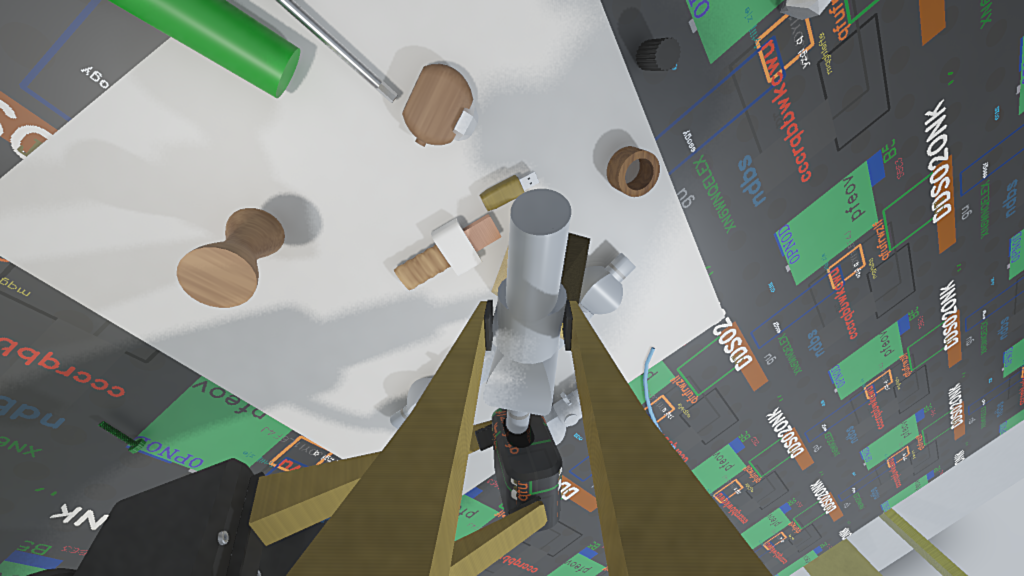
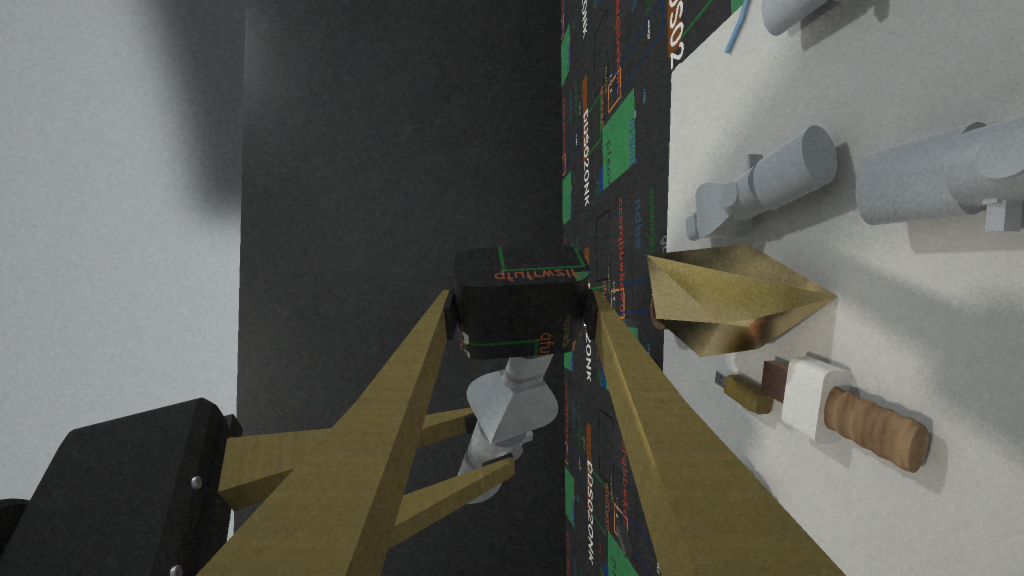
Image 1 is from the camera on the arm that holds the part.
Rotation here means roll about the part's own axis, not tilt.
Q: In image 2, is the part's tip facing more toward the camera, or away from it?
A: toward

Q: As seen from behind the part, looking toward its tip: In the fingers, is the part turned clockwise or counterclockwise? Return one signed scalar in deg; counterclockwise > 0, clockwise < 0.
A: -9

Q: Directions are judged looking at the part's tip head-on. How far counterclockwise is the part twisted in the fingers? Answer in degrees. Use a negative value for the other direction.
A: 9
